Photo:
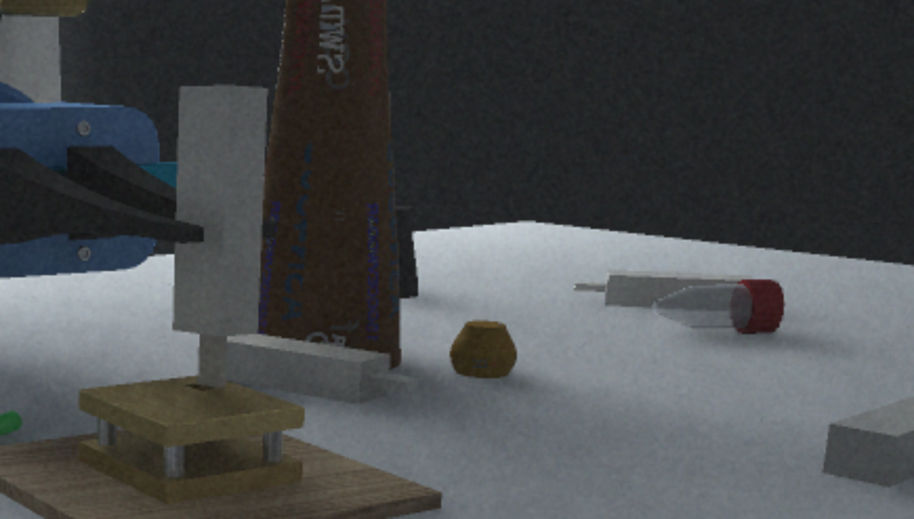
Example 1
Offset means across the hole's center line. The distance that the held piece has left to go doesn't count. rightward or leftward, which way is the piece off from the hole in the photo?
rightward
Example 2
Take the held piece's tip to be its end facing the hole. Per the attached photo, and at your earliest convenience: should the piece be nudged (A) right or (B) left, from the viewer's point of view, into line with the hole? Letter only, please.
B
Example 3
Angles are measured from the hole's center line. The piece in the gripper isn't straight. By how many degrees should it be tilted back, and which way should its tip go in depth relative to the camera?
4°, tip away from the camera
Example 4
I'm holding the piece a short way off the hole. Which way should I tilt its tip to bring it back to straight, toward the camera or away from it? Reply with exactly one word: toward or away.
away
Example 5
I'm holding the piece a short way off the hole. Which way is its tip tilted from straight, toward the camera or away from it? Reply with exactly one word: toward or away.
toward
